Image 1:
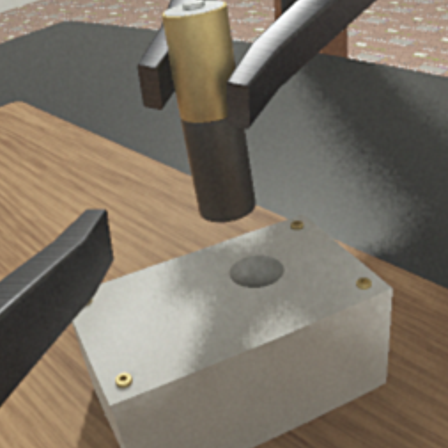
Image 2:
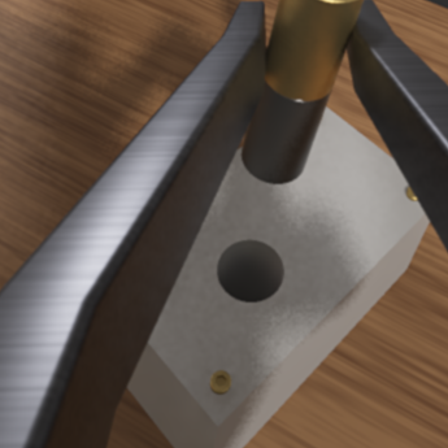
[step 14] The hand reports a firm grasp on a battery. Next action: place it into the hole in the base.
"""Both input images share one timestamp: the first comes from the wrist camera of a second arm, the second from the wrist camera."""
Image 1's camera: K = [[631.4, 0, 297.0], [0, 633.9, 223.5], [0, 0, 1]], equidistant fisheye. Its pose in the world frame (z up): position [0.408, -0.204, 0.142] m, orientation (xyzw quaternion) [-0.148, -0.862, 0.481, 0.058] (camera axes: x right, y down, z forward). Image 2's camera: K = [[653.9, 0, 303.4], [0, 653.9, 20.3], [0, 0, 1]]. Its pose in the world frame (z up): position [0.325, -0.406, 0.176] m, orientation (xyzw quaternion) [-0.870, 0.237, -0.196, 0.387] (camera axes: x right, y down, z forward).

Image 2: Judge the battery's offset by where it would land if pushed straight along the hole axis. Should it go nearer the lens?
Yes
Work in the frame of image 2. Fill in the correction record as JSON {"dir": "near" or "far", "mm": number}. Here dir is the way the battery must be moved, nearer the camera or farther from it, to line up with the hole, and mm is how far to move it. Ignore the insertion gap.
{"dir": "near", "mm": 11.3}
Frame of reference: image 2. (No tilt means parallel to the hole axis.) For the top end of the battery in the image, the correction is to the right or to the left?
left
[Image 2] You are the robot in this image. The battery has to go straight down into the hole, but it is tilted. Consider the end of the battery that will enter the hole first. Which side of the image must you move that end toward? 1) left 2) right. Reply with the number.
2
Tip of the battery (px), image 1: (227, 208)
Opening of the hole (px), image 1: (256, 271)
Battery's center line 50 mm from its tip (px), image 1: (193, 7)
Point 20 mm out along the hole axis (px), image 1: (250, 210)
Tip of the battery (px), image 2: (273, 158)
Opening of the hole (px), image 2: (250, 270)
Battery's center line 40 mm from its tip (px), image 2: (315, 18)
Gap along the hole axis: 26.7 mm
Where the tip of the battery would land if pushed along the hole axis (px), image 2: (259, 227)
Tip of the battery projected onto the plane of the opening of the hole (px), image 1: (237, 294)
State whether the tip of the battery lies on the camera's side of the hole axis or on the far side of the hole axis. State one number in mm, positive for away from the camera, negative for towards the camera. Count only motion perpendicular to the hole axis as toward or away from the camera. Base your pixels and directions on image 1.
-9.7
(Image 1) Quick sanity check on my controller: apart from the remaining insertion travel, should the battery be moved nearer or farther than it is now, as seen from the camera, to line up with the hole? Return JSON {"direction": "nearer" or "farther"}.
{"direction": "farther"}
